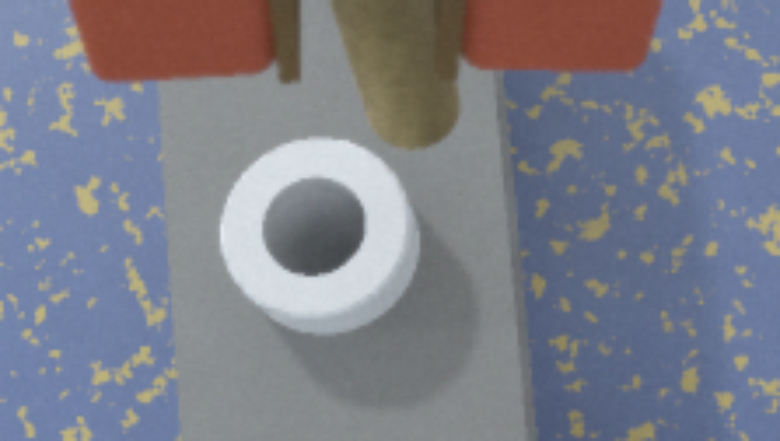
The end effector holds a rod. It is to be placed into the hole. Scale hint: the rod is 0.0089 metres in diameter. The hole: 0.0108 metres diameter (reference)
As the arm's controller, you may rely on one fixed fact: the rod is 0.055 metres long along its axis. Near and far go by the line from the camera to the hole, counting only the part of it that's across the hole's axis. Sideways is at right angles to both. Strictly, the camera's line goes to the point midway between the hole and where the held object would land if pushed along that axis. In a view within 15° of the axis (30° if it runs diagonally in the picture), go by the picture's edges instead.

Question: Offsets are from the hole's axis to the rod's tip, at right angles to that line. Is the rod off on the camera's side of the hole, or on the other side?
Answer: the other side
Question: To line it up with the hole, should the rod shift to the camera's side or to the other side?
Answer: the camera's side
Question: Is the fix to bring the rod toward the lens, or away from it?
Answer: Toward the lens, 2.7 mm.
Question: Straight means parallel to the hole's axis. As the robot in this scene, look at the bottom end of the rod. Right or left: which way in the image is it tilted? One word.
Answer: left
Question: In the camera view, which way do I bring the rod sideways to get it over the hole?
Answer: To the left
